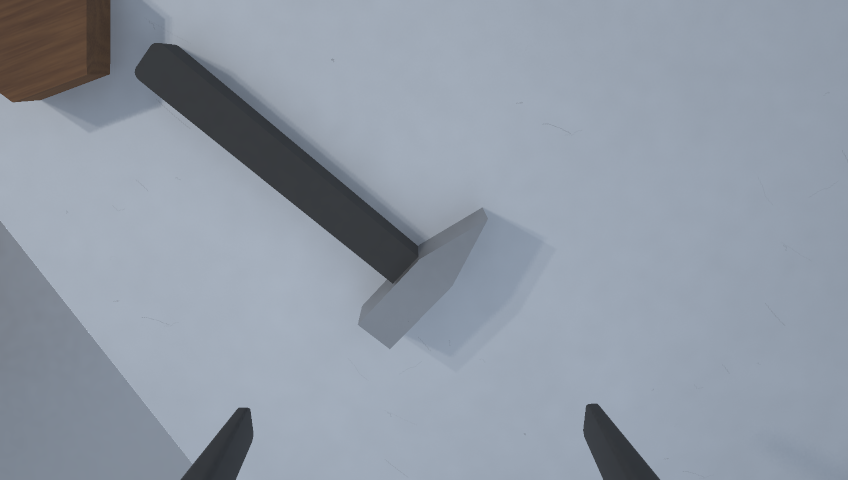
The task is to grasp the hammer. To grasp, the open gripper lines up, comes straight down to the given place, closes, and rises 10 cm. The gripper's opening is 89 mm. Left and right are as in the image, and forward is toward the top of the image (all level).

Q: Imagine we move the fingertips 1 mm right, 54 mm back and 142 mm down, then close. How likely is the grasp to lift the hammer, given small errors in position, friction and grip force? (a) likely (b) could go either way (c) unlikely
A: c
